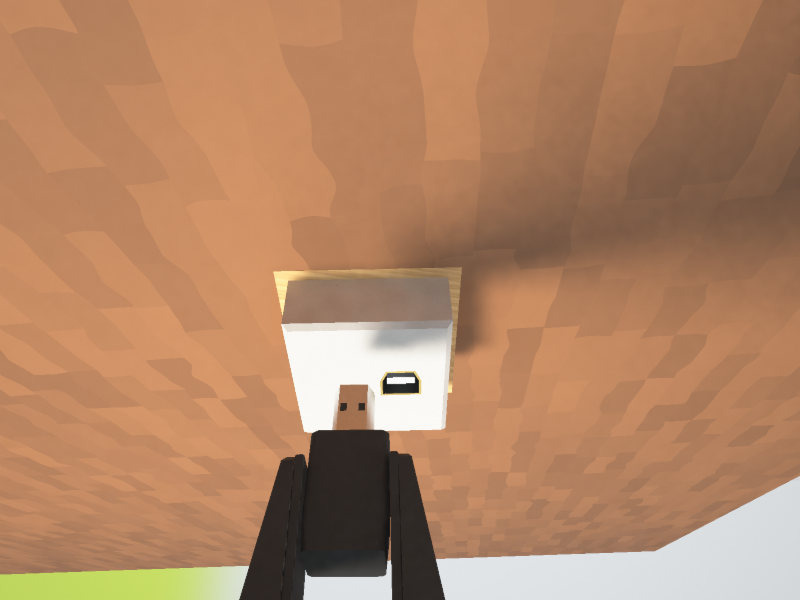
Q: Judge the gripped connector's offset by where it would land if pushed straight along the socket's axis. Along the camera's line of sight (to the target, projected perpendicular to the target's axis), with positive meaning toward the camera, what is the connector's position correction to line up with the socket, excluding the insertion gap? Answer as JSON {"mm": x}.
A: {"mm": -12.0}
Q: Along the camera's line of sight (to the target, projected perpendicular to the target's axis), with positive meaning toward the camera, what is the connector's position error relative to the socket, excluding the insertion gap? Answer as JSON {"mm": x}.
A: {"mm": 12.0}
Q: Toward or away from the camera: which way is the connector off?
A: Toward the camera
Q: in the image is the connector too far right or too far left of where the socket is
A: too far left
